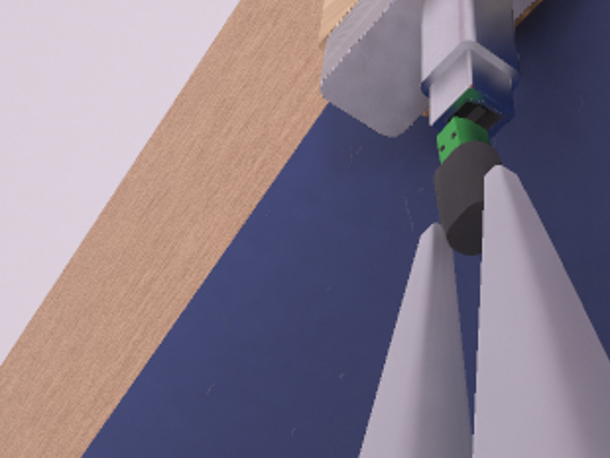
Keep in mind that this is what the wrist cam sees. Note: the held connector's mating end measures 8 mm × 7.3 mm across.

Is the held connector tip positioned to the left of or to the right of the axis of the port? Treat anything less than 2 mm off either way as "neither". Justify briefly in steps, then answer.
Tip at [459, 135], port at [472, 120]
Gap along the axis ≈ 7.3 mm
Pushed straight in, it lands at [459, 112]
Its miss has a component of 12.8 px to the left
Scale that way ≈ 4.99 px/mm
Offset = 12.8 / 4.99 = 2.6 mm
So: Left
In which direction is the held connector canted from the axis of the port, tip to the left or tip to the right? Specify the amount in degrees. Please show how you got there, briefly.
Tip at [459, 135]
30 mm back along its center line: [478, 227]
If it were straight, that would be at [463, 242]
The difference has a component of 16.0 px to the right
At about 5.83 px/mm, that's 16.0 / 5.83 = 2.7 mm
Its back end leans asin(2.7 / 30) = 5° that way, so its tip points to the left
So: 5 degrees left
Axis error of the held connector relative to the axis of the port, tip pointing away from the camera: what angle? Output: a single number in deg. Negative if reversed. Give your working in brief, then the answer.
If it were straight, the held connector would be seen about 38° from end-on
It's seen about 32° from end-on
Its back end leans 38 - 32 = 6° nearer to the camera, so its tip points further from the camera
So: 6
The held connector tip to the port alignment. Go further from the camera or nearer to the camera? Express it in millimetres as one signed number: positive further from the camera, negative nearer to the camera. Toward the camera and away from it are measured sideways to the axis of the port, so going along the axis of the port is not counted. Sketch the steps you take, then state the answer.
Tip at [459, 135], port at [472, 120]
Gap along the axis ≈ 7.3 mm
Pushed straight in, it lands at [459, 112]
Its miss has a component of 8.1 px nearer to the camera
Scale that way ≈ 4.01 px/mm
Offset = 8.1 / 4.01 = 2.0 mm
So: 2.0
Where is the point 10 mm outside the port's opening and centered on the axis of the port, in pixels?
[473, 151]
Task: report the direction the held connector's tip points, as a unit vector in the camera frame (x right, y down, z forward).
[-0.09, -0.59, 0.80]
